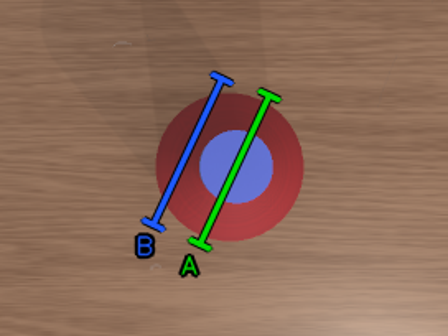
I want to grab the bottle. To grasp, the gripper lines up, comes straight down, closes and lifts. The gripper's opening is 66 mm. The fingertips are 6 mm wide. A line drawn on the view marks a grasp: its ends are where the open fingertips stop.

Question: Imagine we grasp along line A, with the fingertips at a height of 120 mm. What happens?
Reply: It's held firmly, and lifts cleanly.
